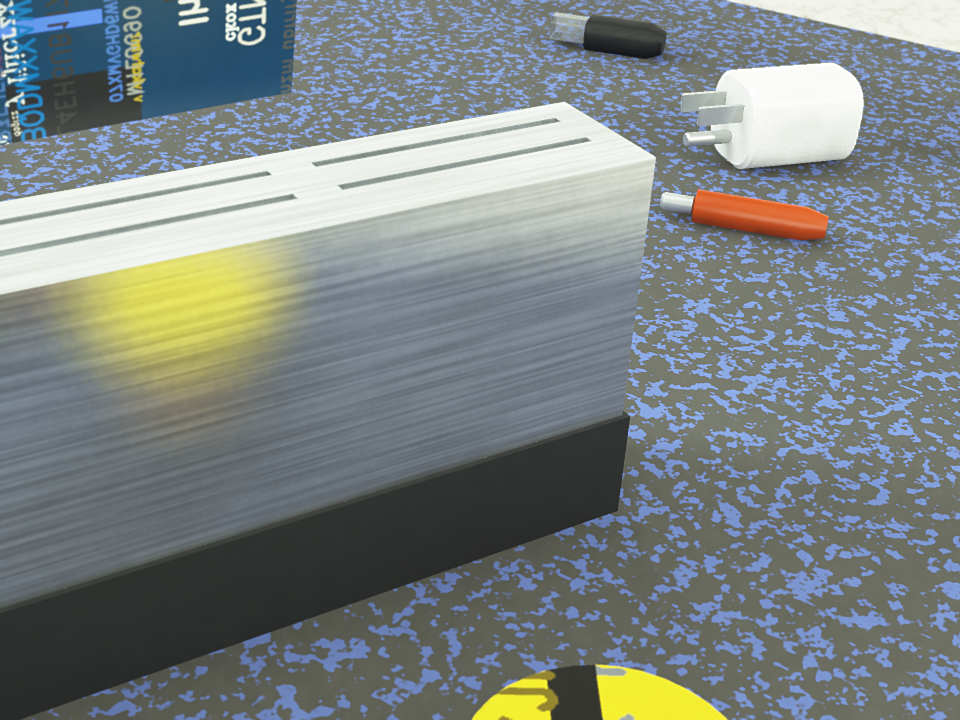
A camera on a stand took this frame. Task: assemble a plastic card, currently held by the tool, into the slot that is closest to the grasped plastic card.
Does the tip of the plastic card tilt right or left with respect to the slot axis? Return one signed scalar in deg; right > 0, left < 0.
-1
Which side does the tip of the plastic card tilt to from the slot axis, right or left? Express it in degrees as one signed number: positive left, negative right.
1
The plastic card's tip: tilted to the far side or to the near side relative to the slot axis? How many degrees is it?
Far side, 17 degrees
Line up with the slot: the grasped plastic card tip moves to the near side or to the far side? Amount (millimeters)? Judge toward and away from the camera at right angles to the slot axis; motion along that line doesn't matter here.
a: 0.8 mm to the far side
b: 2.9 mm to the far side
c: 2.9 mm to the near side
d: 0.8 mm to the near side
c
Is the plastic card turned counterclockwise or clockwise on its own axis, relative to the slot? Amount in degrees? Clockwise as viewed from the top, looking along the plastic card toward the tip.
Clockwise, 3 degrees
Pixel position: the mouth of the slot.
x=145, y=225
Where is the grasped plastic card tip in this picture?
x=135, y=119
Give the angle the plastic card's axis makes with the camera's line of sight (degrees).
51 degrees
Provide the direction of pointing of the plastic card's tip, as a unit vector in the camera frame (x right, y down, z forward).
[-0.14, 0.66, 0.74]
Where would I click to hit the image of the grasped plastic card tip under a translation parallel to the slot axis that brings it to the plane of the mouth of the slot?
x=143, y=217
